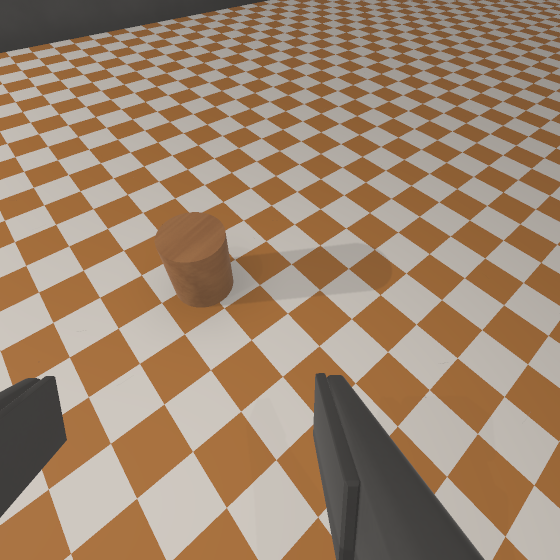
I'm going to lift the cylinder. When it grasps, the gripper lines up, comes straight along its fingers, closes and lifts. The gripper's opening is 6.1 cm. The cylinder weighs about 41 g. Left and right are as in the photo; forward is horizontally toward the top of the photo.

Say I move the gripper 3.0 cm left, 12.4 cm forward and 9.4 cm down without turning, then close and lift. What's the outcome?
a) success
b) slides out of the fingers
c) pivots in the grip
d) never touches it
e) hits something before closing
a

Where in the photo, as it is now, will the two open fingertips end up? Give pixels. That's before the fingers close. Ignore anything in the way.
[162, 260] and [247, 260]

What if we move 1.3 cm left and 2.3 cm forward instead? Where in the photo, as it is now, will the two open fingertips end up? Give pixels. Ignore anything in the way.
[48, 324] and [264, 323]
